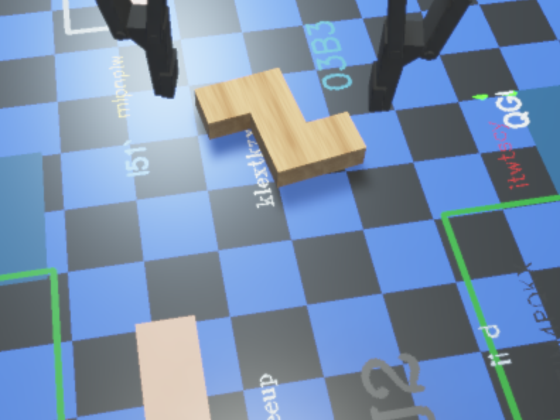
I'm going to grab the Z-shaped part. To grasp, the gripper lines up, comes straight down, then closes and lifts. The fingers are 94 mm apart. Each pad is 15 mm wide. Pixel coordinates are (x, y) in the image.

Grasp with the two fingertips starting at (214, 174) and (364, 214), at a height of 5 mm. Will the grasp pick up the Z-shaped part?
No.
